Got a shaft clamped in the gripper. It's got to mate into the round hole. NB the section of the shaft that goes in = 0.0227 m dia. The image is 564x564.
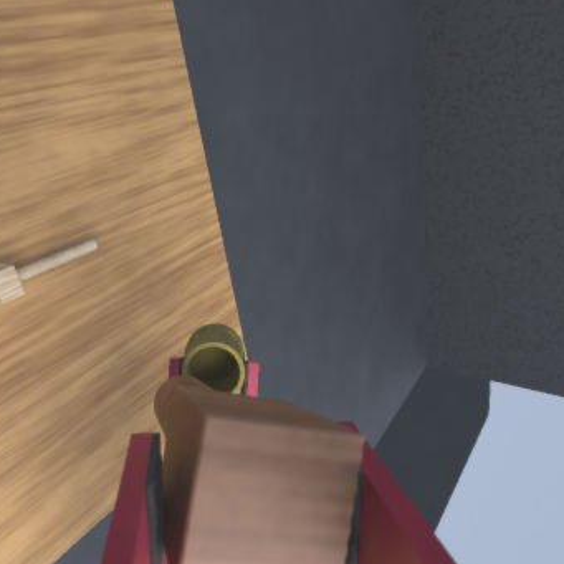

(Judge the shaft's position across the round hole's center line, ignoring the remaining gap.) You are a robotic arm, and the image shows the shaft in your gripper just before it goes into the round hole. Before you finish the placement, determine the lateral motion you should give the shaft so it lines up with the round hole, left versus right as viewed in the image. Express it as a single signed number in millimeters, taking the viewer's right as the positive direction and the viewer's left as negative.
+10.2 mm
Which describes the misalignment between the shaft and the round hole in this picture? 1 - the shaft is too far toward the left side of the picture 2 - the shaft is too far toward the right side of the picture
1
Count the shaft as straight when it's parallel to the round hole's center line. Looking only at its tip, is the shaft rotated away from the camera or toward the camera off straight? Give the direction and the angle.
Away from the camera, 10.5°
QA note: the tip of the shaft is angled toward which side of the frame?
Left
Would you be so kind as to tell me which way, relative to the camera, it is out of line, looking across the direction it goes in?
Away from the camera
